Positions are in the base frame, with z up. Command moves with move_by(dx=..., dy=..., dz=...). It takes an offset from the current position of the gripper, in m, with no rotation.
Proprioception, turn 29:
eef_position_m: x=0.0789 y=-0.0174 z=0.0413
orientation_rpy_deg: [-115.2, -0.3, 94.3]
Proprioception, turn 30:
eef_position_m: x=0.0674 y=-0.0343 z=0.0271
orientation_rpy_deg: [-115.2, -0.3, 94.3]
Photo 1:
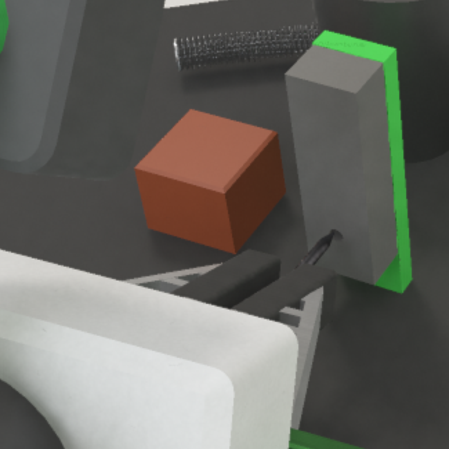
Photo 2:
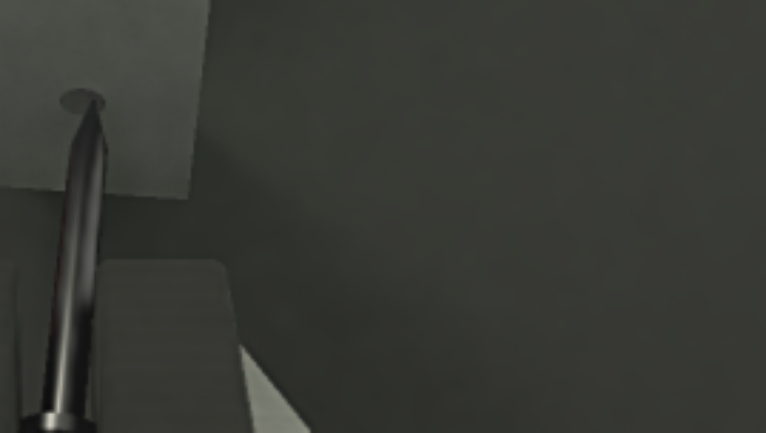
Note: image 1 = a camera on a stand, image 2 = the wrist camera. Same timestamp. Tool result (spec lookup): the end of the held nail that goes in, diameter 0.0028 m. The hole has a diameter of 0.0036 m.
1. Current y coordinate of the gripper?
-0.0343

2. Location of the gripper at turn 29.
x=0.0789 y=-0.0174 z=0.0413
